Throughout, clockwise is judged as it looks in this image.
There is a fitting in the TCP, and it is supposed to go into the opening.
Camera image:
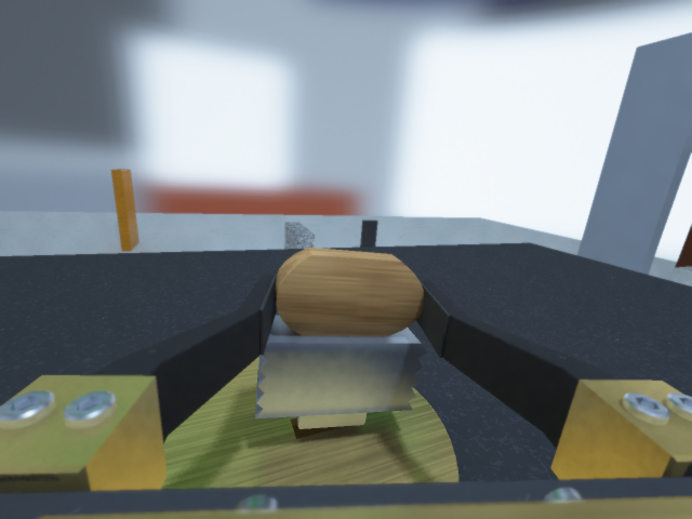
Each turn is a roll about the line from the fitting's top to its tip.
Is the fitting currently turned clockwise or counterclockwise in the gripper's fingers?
counterclockwise
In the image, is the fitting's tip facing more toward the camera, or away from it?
away
